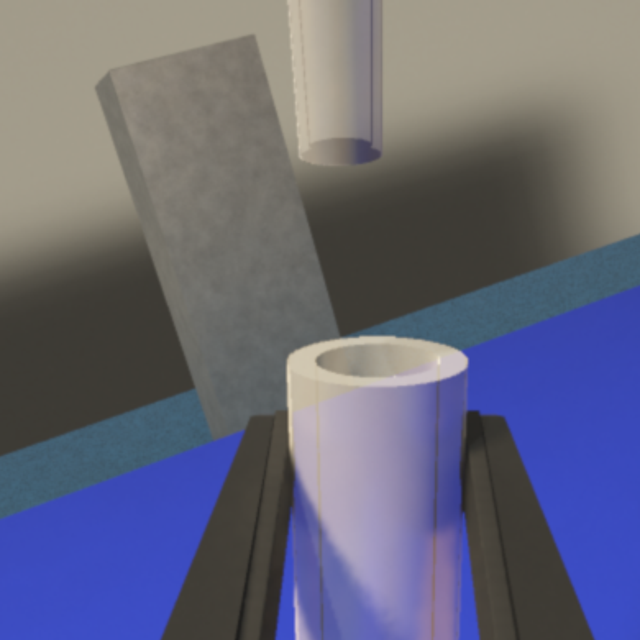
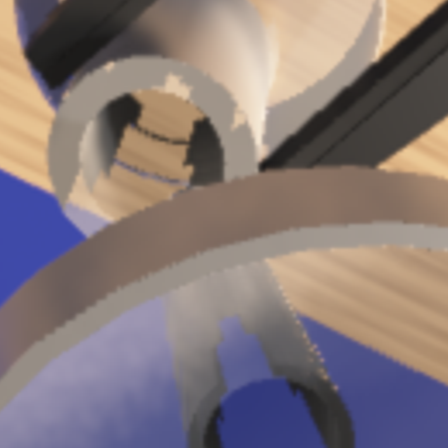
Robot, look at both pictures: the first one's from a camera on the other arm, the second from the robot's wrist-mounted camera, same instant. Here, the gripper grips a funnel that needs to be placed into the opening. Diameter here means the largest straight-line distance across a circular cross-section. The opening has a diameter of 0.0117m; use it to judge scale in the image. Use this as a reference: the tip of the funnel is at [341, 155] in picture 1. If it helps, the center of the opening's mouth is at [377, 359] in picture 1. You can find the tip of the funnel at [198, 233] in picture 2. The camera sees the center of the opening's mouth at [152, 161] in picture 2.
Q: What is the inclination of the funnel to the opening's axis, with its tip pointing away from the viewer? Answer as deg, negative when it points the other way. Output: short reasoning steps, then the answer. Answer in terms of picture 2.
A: Tip at [198, 233]
30 mm back along its center line: [237, 344]
If it were straight, that would be at [166, 389]
The difference has a component of 58.7 px toward the viewer
At about 15.62 px/mm, that's 58.7 / 15.62 = 3.8 mm
Its rear end leans asin(3.8 / 30) = 7° that way, so its tip points away from the viewer
Answer: 7
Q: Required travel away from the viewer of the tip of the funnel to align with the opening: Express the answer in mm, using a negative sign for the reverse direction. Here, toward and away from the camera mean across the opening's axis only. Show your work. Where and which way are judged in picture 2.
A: Picture 2: tip at [198, 233], opening at [152, 161]
Picture 1: tip at [341, 155], opening at [377, 359]
Let g be the gap along the axis, d the offset away from picture 2's camera, and s the offset to the right in picture 2
s ≈ 4.7 mm
In picture 2 it looks 3.9 mm out along the axis: 0.29 g + 0.96 d - 0.04 s = 3.9
In picture 1 it looks 17.0 mm out along the axis: 0.96 g + 0.22 d - 0.16 s = 17.0
Solving: g = 18.8 mm, d = -1.4 mm
Answer: 1.4
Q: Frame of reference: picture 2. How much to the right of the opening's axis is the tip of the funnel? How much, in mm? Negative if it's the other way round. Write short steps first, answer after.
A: Tip at [198, 233], opening at [152, 161]
Gap along the axis ≈ 18.7 mm
Pushed straight in, it lands at [213, 161]
Its miss has a component of 59.1 px to the right
Scale that way ≈ 12.55 px/mm
Offset = 59.1 / 12.55 = 4.7 mm
Answer: 4.7
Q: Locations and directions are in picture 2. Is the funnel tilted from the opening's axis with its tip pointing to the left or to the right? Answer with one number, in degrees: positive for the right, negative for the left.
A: -6
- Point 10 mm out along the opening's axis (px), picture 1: [377, 252]
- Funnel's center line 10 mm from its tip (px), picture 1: [336, 26]
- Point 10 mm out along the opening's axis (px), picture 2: [141, 198]
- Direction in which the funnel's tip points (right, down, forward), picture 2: [-0.15, -0.37, 0.91]
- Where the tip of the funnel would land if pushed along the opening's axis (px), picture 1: [343, 371]
